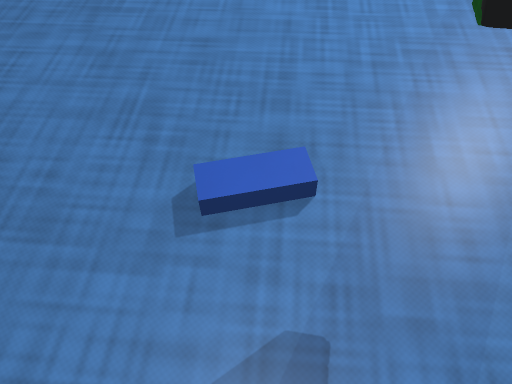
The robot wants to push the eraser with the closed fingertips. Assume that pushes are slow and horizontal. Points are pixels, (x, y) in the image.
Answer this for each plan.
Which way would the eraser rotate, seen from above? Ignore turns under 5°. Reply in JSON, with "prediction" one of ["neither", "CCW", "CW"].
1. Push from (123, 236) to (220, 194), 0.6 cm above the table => {"prediction": "neither"}
